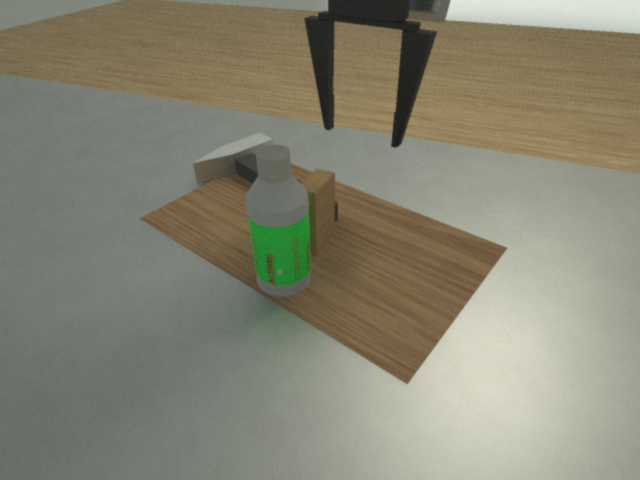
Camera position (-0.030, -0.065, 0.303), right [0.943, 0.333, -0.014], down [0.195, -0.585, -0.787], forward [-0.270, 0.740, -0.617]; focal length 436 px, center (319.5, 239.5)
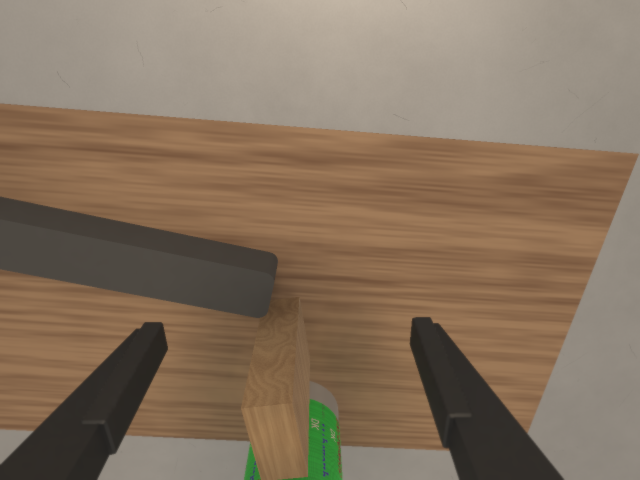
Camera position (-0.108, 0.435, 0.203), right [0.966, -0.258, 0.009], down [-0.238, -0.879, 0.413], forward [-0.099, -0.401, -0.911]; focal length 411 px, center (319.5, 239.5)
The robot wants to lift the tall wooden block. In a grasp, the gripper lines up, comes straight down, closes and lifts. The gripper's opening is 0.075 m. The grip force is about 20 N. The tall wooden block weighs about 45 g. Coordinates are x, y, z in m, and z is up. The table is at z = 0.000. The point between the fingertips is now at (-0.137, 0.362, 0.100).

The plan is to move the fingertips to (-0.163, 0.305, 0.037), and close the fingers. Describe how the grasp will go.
It's held firmly, and lifts cleanly.

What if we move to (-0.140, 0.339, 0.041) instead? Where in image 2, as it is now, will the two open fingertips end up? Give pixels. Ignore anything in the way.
(222, 297) and (384, 294)

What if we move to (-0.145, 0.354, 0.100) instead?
(151, 359) and (388, 355)

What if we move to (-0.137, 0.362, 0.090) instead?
(176, 317) and (404, 313)

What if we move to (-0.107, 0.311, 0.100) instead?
(303, 431) and (518, 427)

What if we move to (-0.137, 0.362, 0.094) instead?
(172, 323) and (406, 319)

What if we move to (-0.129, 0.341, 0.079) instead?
(226, 339) and (427, 336)

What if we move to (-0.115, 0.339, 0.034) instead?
(275, 275) and (434, 272)
